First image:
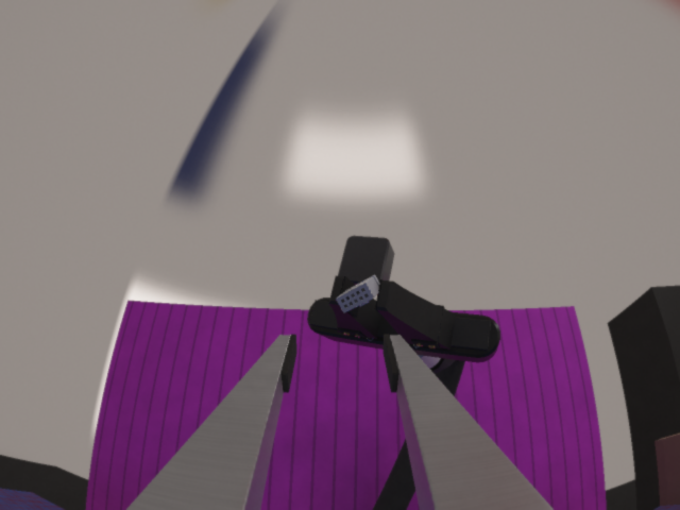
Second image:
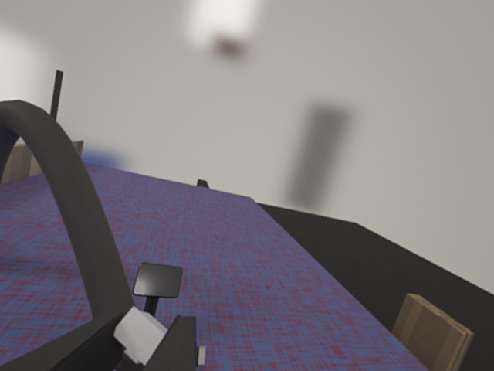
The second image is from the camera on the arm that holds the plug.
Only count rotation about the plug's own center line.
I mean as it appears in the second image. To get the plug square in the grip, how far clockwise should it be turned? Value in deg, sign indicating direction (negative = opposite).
-31.5

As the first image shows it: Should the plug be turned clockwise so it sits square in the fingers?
Yes

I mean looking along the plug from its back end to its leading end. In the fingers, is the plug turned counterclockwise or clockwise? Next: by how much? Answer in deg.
Clockwise, 31.5°
